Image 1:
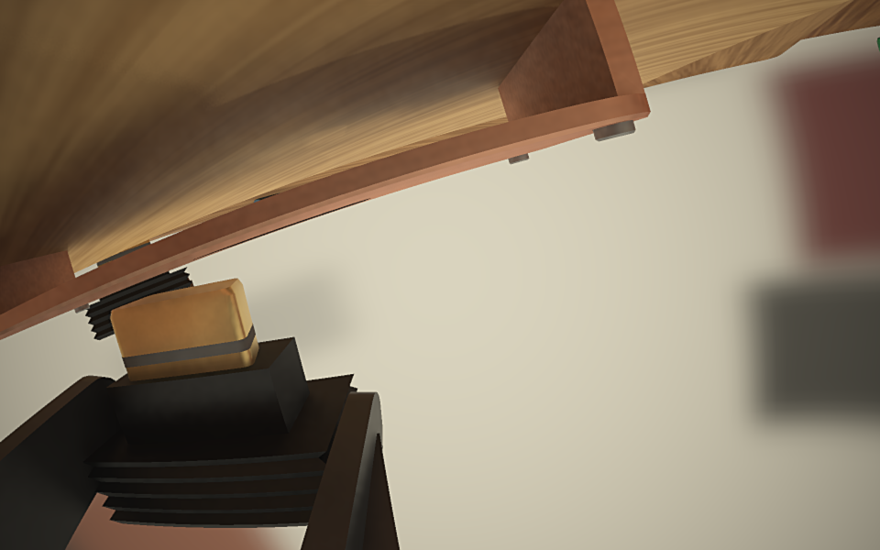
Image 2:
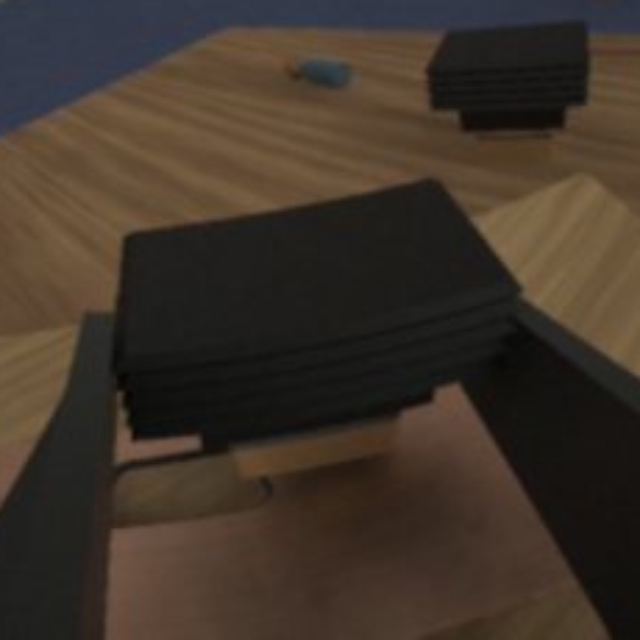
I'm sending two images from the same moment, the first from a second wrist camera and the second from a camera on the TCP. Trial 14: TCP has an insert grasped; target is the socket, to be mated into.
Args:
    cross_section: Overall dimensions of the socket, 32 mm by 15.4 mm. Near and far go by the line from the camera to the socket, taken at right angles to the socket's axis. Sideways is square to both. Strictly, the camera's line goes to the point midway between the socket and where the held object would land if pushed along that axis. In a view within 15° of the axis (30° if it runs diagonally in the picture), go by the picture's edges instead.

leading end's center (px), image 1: (178, 293)
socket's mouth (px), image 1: (285, 226)
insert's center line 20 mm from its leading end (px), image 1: (206, 387)
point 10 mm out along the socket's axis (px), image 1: (302, 279)
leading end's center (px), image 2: (312, 441)
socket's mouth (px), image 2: (180, 485)
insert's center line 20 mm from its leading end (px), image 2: (310, 371)
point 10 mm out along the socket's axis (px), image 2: (166, 457)
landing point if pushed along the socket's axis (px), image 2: (316, 456)
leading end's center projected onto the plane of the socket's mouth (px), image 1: (170, 269)

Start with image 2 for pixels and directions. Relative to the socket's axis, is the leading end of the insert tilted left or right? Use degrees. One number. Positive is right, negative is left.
-7

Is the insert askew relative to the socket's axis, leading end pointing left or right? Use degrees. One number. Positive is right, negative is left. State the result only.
-7

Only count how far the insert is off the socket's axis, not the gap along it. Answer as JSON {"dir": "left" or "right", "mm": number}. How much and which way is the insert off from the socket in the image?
{"dir": "right", "mm": 25.6}

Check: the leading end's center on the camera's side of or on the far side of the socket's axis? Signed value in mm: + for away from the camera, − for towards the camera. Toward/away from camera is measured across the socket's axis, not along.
-4.2

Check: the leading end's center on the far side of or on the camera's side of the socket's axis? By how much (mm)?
4.2 mm to the camera's side
